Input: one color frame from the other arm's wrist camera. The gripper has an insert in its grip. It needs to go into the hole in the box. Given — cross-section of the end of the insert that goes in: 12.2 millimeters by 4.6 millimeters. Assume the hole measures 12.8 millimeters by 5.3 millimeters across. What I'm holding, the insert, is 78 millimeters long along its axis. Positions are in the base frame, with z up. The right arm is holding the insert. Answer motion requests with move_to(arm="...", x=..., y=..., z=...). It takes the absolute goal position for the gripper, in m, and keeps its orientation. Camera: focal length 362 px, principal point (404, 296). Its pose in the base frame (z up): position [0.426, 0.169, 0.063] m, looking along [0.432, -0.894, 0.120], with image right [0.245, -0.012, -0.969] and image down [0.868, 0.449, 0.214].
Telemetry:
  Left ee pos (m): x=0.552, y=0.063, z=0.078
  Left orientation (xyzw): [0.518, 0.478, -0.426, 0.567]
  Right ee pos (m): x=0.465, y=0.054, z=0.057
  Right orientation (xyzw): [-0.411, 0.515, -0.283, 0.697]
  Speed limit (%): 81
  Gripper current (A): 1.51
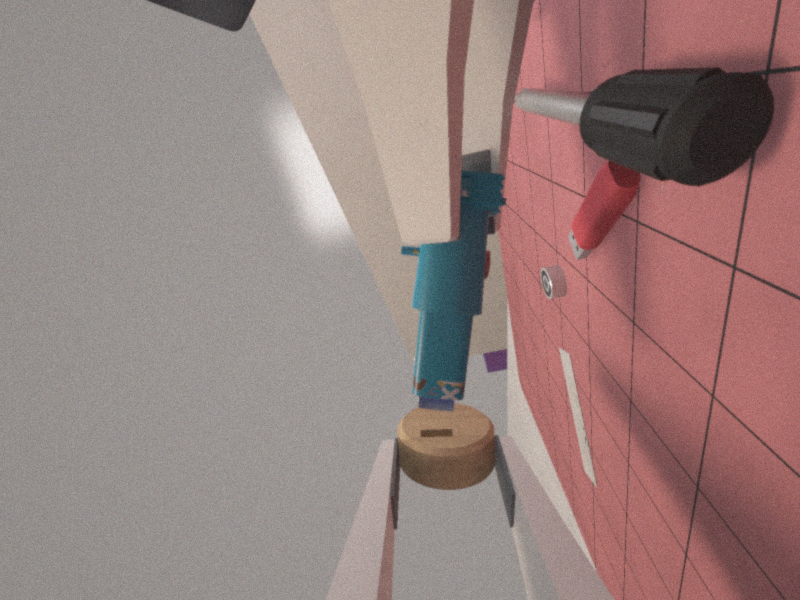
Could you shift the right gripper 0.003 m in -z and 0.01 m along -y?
move_to(arm="right", x=0.465, y=0.044, z=0.054)
